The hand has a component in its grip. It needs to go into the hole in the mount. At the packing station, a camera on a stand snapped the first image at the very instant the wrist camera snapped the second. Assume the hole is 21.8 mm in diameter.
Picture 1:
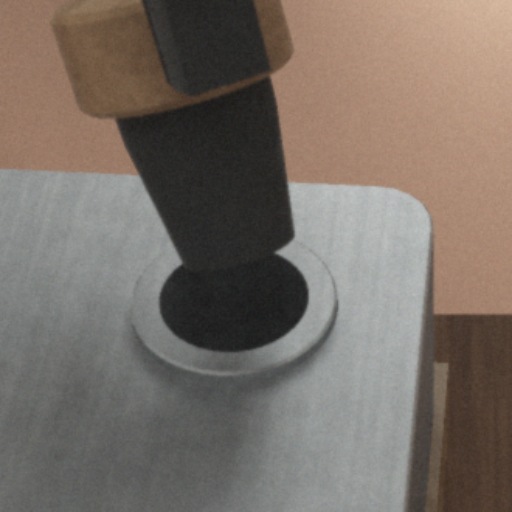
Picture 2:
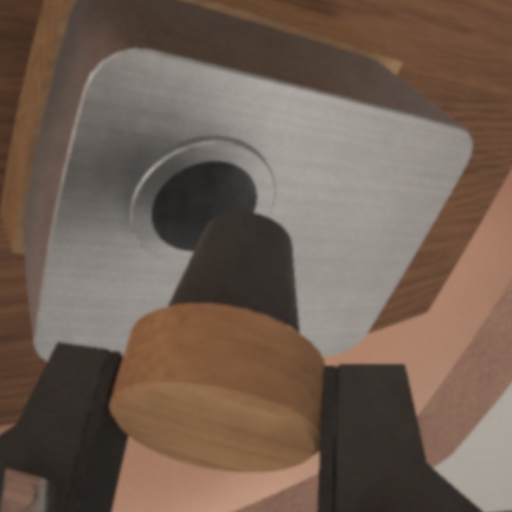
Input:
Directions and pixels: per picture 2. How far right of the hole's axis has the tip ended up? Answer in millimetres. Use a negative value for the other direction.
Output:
4.0
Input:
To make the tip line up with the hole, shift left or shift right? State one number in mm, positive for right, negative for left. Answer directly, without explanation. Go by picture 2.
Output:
-4.0
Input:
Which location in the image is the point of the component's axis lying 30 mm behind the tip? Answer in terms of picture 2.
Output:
[221, 393]
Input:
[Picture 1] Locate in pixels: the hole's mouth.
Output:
[234, 297]
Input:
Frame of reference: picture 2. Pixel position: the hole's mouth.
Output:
[205, 208]
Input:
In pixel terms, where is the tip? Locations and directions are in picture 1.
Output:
[239, 249]
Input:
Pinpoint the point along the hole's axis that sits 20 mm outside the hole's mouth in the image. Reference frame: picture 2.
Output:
[240, 278]
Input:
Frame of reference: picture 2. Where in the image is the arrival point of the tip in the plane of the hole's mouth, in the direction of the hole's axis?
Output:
[224, 200]
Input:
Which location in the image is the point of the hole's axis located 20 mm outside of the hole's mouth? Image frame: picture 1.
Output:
[222, 194]
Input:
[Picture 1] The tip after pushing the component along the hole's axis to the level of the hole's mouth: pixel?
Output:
[246, 315]
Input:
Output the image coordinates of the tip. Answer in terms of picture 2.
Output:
[247, 243]
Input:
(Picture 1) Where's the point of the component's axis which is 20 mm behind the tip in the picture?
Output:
[197, 111]
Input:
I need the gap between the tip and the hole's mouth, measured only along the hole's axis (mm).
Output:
13.1 mm
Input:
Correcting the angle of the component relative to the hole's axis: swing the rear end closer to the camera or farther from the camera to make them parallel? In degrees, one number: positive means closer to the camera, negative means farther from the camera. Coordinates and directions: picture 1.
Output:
27.9
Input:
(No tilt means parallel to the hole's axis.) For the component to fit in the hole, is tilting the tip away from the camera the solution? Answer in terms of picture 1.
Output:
Yes
